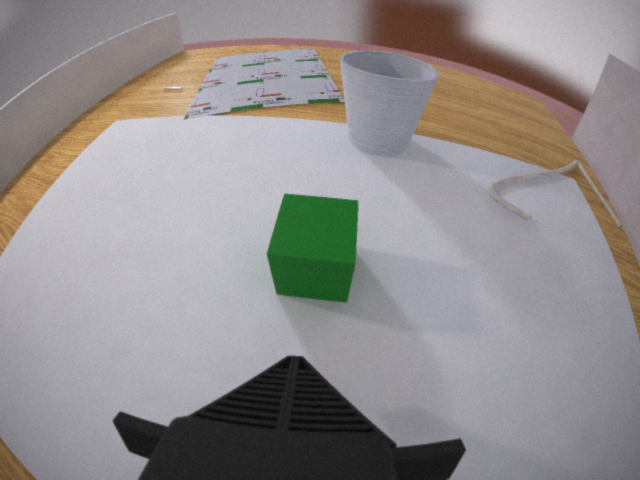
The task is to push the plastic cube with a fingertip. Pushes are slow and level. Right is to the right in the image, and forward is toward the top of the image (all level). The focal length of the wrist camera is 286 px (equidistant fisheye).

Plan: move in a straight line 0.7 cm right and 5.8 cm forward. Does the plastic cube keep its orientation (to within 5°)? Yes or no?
Yes

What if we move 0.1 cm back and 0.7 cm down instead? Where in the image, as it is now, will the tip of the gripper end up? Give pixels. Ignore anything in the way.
[296, 369]
